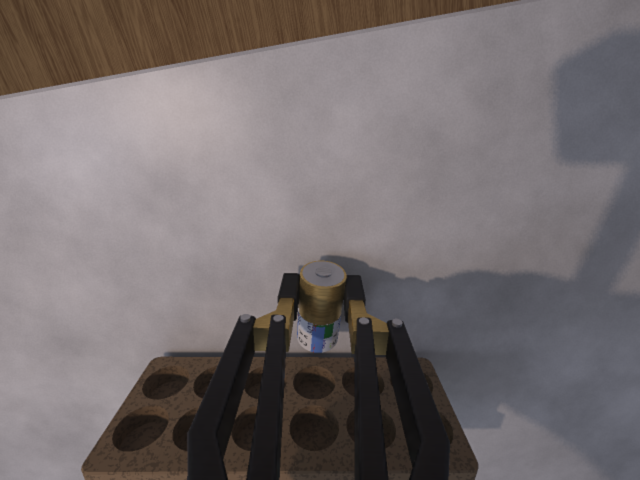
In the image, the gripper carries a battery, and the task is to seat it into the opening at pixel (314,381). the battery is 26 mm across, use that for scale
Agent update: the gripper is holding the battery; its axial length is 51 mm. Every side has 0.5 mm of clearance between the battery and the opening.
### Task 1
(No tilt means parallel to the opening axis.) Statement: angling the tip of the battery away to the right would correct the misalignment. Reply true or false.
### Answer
true

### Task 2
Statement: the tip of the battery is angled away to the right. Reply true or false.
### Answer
false

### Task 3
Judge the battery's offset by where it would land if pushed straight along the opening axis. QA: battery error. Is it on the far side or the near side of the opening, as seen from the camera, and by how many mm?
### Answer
Far side, 11.6 mm

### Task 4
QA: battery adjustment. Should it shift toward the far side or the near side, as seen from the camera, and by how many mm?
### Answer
Near side, 11.6 mm

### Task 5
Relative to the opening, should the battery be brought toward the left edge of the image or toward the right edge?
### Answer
It should be brought toward the left edge.

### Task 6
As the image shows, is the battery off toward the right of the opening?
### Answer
Yes

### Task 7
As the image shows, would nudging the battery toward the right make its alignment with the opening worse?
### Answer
Yes

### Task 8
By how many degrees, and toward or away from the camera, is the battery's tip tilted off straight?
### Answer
8 degrees, away from the camera.

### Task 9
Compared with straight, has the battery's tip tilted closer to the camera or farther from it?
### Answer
Farther from the camera.
